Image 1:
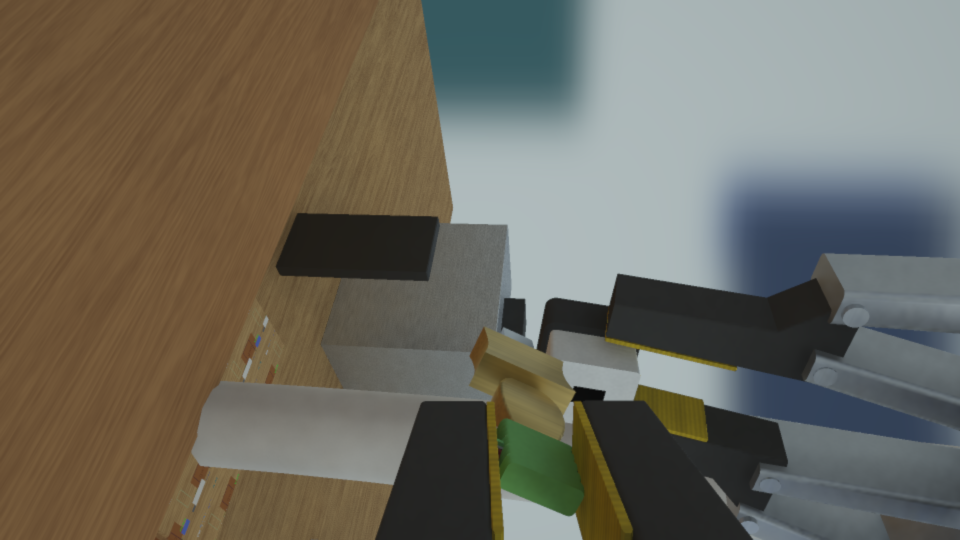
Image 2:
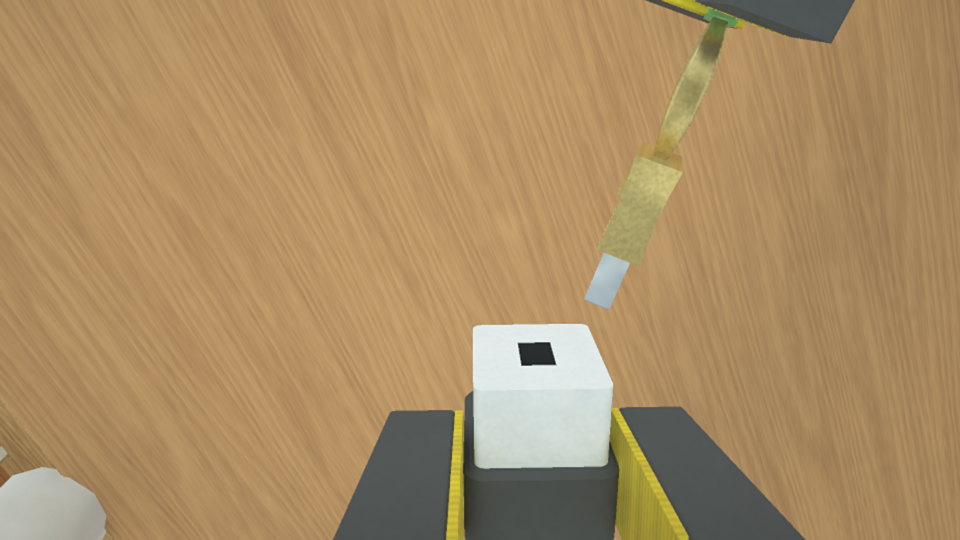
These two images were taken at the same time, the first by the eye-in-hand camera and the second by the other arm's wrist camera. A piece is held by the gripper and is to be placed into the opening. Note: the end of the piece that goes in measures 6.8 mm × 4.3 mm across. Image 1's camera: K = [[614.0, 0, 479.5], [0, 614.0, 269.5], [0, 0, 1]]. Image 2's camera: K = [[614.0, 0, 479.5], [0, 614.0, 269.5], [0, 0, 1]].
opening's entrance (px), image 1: [587, 396]
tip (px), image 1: [513, 341]
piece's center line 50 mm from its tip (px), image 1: [536, 462]
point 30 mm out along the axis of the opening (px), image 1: [593, 506]
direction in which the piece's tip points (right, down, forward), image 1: [-0.01, -0.21, 0.98]
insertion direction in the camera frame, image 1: [0.11, -0.49, 0.86]
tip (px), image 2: [598, 298]
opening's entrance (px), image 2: [536, 353]
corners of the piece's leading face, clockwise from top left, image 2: [589, 286], [612, 296], [608, 310], [583, 299]
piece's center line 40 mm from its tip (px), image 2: [703, 57]
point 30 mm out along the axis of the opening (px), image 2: [540, 133]
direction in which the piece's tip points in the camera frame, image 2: [-0.30, 0.88, 0.38]
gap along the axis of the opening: 0.8 mm
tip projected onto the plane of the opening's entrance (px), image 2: [598, 302]
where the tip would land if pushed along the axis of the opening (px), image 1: [513, 339]
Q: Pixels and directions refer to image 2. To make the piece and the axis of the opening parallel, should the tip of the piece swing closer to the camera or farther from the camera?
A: closer
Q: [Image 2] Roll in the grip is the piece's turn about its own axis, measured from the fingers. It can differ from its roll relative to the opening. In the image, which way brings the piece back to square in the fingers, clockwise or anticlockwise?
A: anticlockwise
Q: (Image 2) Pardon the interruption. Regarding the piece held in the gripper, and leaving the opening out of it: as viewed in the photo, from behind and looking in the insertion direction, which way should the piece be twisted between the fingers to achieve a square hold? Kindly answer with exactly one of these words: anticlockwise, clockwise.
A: anticlockwise
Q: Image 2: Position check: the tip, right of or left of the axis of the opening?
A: right
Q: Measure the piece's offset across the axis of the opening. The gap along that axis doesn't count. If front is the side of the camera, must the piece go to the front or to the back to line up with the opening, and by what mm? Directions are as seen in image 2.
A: To the front, 20.4 mm.
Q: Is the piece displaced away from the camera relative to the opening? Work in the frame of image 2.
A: Yes
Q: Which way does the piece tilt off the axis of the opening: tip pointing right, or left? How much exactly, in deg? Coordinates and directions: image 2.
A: left, 19 deg
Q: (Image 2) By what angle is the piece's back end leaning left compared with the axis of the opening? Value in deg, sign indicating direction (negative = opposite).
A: -19
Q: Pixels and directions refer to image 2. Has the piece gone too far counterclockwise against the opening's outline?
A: No
